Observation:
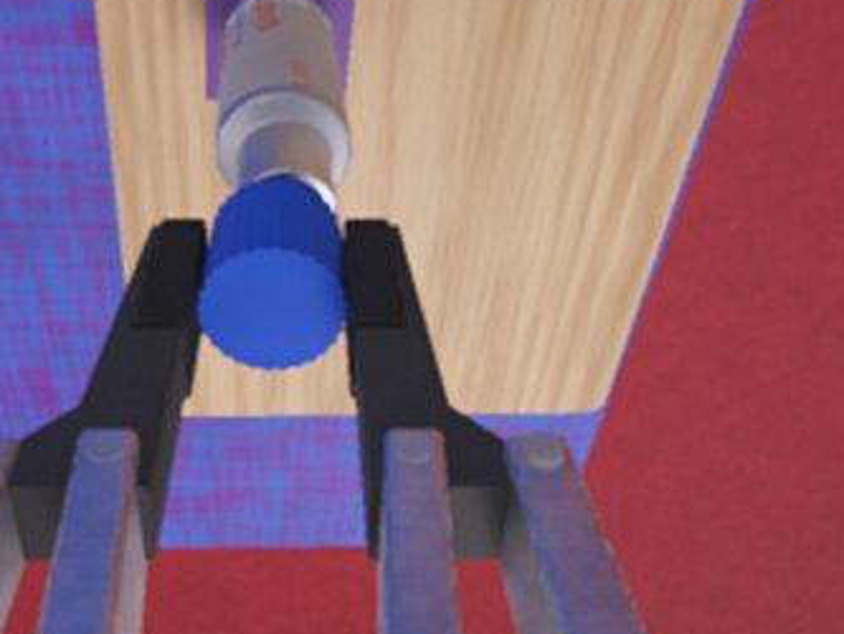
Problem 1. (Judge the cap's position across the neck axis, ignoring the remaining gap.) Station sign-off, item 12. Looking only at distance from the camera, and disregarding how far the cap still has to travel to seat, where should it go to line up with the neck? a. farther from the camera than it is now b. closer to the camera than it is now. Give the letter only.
a

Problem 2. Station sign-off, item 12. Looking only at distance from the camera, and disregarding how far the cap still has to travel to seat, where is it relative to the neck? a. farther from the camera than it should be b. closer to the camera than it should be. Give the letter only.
b

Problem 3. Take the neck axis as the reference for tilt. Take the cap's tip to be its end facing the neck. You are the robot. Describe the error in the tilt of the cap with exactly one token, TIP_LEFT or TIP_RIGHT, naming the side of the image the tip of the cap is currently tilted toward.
TIP_RIGHT

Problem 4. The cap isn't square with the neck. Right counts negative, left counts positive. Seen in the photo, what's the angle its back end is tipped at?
2.4°

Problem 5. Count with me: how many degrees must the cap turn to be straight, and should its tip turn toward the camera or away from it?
6.6 degrees, toward the camera.

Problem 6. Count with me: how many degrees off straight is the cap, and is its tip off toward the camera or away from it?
6.6 degrees, away from the camera.

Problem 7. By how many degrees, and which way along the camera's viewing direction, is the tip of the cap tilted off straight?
6.6° away from the camera

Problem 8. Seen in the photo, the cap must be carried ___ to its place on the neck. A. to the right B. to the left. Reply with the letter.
A
